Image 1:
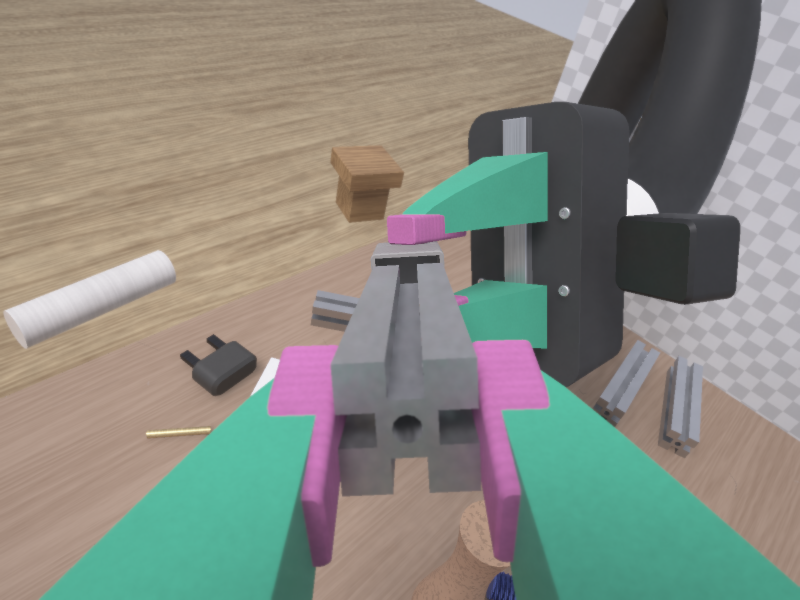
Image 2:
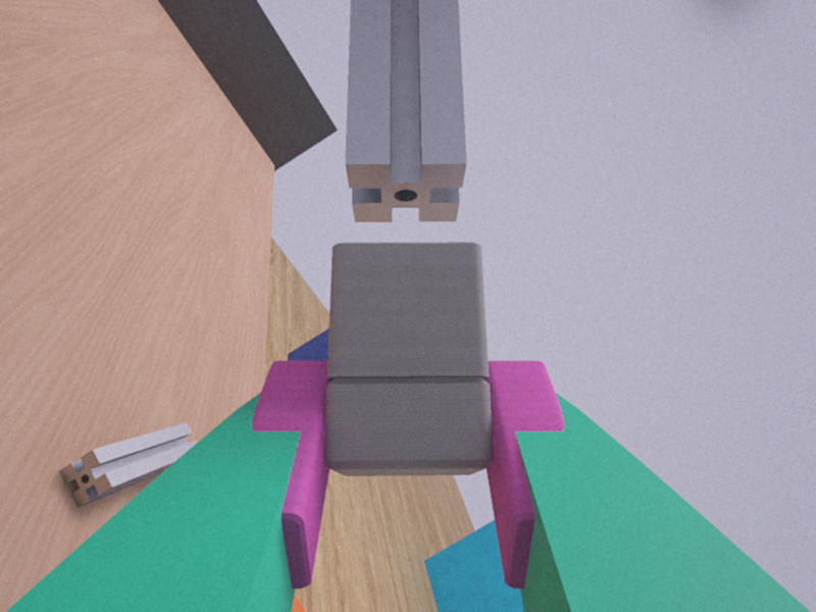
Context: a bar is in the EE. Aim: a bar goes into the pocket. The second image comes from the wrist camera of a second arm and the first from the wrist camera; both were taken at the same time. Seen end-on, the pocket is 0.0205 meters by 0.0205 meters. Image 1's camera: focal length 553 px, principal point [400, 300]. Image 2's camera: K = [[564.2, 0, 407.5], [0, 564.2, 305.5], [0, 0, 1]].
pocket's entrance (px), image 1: [408, 288]
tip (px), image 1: [409, 298]
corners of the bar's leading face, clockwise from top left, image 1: [373, 266], [442, 262], [445, 329], [378, 332]
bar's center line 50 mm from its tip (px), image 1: [408, 348]
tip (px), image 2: [405, 195]
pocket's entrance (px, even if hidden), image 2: [406, 270]
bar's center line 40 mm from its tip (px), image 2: [404, 24]
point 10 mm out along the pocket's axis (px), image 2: [406, 218]
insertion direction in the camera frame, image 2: [0.01, 0.94, -0.33]
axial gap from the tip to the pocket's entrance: 14.6 mm
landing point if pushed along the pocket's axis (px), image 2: [406, 270]
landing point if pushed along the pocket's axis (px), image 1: [409, 288]
